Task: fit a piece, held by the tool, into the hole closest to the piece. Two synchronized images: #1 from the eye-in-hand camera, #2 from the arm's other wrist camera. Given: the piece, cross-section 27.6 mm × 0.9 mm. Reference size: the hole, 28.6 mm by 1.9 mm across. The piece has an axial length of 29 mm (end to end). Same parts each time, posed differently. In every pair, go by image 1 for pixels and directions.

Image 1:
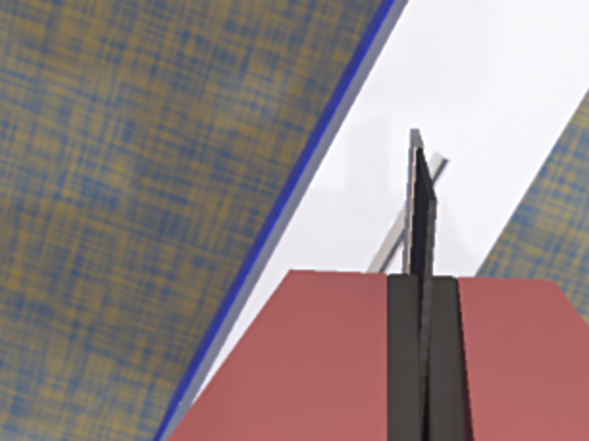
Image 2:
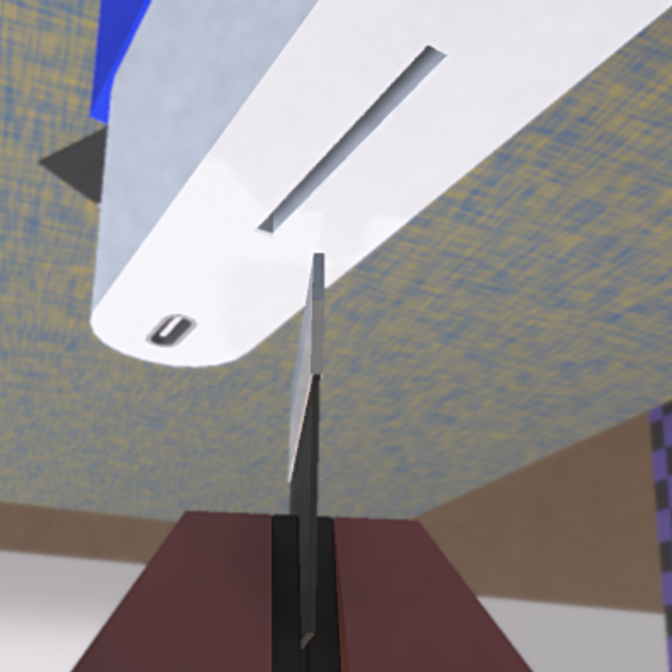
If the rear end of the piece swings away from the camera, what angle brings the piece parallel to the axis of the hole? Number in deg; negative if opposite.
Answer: 0

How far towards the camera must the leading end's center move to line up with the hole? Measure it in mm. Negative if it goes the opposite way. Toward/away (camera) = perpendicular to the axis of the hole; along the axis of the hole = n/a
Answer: -4

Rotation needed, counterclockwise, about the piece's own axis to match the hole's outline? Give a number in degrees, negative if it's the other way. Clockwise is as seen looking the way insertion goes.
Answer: -26

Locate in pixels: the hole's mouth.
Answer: [380, 263]

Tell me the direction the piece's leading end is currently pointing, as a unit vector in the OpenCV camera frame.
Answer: [-0.04, -0.32, 0.94]

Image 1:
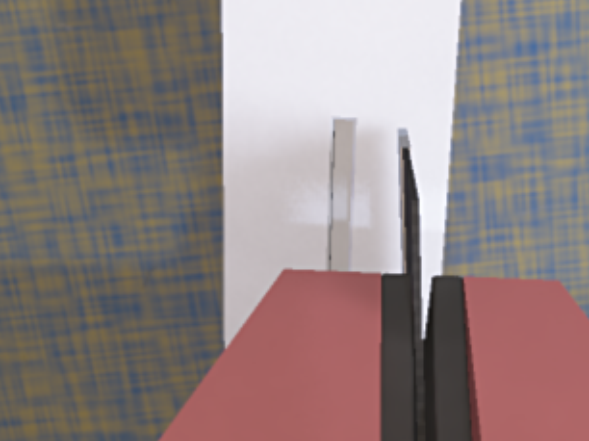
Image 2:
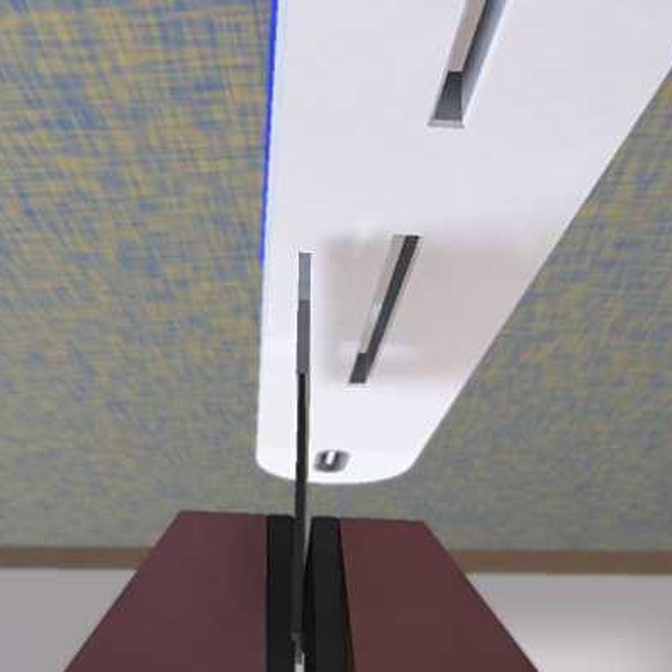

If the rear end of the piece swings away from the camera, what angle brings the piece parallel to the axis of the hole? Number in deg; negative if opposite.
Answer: 0

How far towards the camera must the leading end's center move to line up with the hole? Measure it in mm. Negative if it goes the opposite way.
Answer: 0

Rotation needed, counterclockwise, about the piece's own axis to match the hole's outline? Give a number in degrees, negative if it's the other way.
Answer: -5

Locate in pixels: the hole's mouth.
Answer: [338, 263]

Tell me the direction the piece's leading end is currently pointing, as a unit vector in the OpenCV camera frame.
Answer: [-0.04, -0.32, 0.94]

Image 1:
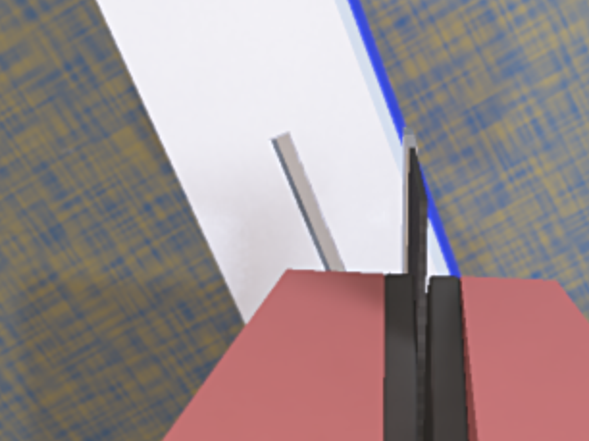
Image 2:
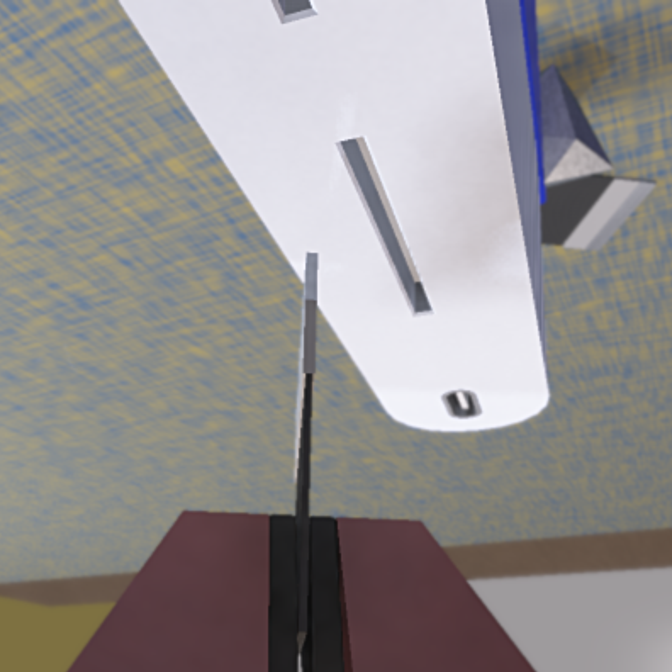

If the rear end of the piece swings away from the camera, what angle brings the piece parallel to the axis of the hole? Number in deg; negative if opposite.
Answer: 0

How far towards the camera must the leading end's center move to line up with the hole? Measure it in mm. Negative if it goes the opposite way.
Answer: -2

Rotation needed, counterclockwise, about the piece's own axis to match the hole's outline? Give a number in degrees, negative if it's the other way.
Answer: 21

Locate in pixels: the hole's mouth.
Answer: [330, 261]

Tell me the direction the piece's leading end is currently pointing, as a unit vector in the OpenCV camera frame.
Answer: [-0.04, -0.33, 0.94]

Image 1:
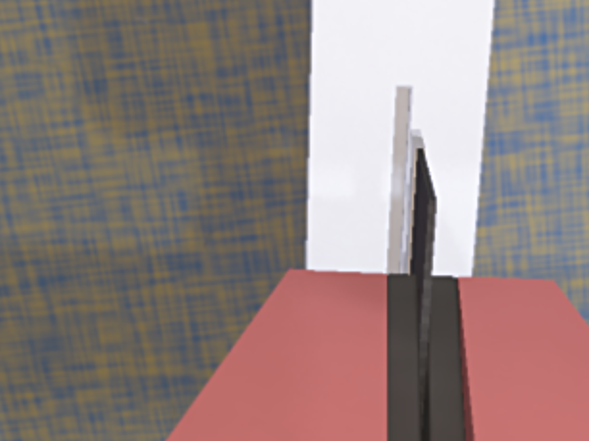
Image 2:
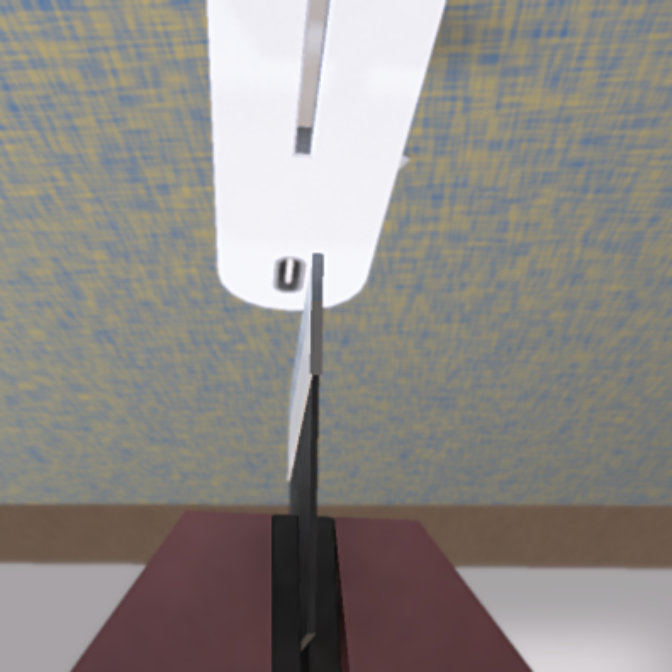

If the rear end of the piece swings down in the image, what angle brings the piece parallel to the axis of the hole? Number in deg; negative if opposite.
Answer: 0

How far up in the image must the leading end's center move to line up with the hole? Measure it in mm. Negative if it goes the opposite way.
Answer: 0

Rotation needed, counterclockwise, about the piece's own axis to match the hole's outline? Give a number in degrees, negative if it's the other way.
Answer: 0

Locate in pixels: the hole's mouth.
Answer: [397, 199]

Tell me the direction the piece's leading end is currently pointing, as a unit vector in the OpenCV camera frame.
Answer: [-0.04, -0.32, 0.95]

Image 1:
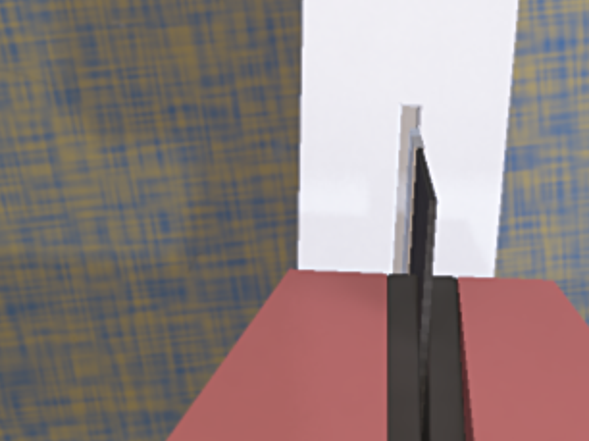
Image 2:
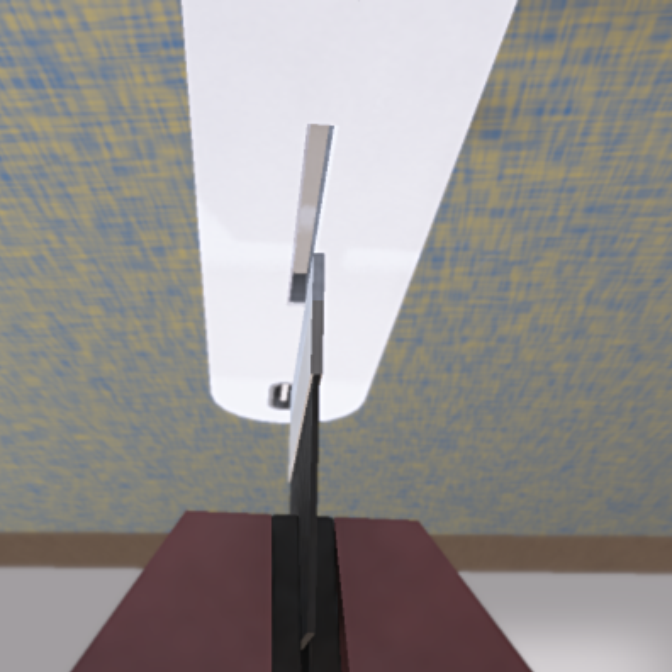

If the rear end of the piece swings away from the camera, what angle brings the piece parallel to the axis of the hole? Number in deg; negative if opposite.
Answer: 0

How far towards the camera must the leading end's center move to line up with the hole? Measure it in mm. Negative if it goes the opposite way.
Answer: 0

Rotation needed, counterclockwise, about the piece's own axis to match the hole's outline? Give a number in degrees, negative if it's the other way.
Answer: 0

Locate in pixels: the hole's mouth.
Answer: [403, 237]

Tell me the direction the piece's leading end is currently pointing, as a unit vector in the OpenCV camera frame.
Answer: [-0.04, -0.32, 0.94]

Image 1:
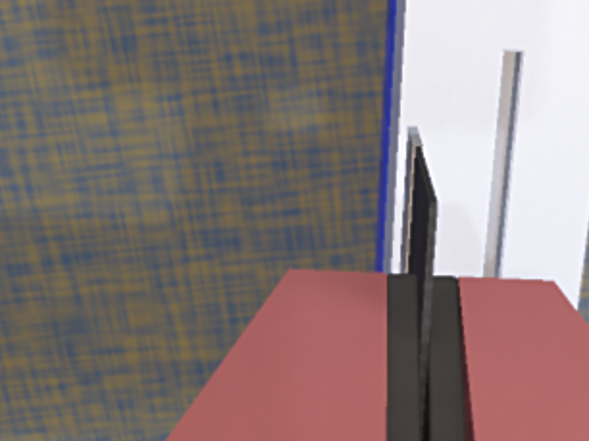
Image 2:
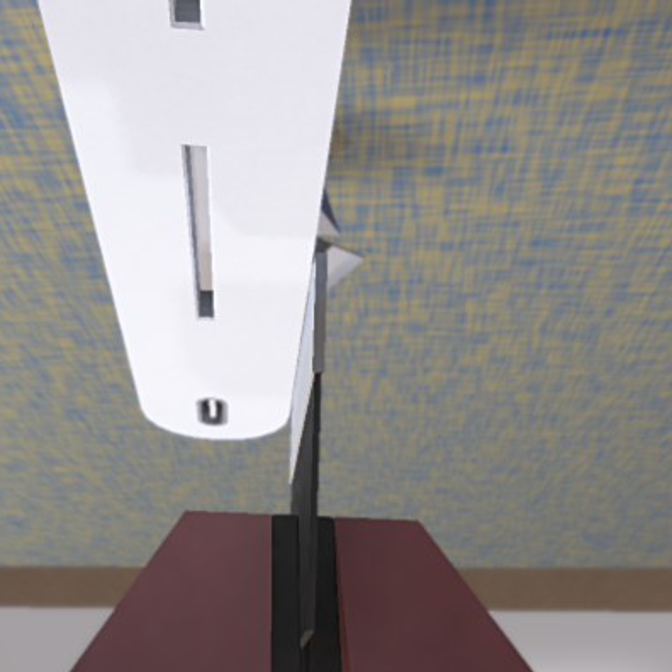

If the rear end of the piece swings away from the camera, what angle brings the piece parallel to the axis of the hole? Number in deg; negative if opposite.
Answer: 2

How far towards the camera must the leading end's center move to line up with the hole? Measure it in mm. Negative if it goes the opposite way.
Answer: 2

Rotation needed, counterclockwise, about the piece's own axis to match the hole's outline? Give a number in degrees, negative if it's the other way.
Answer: 0

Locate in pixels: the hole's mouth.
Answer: [499, 184]

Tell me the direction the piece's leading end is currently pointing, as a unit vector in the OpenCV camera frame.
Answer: [-0.05, -0.34, 0.94]
